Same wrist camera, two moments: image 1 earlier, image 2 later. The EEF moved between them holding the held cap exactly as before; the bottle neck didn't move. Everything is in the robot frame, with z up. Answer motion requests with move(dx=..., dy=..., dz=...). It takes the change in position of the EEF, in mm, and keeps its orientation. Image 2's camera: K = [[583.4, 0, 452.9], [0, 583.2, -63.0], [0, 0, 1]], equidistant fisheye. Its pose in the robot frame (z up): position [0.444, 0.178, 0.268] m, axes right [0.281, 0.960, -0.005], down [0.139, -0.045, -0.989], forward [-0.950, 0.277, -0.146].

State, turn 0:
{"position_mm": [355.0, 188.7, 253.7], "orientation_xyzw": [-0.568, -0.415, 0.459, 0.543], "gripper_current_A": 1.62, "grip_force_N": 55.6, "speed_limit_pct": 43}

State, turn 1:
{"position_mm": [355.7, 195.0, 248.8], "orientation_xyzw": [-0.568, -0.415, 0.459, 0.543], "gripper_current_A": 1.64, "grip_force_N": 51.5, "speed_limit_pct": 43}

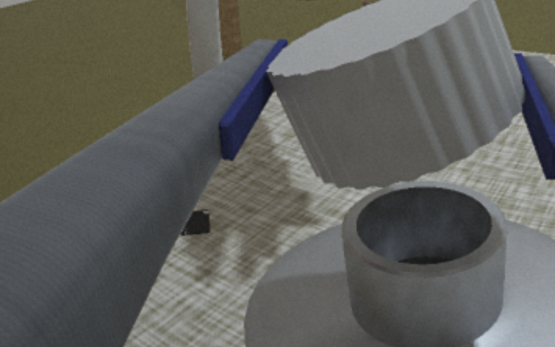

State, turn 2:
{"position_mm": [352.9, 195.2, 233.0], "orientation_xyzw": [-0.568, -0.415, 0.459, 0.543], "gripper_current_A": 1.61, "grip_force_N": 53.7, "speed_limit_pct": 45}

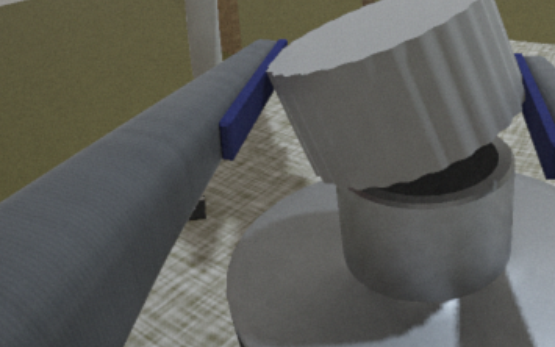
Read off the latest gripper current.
1.61 A

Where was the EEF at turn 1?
[355.7, 195.0, 248.8]

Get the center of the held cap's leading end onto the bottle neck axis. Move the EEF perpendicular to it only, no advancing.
move(dx=-0.6, dy=1.0, dz=0.0)
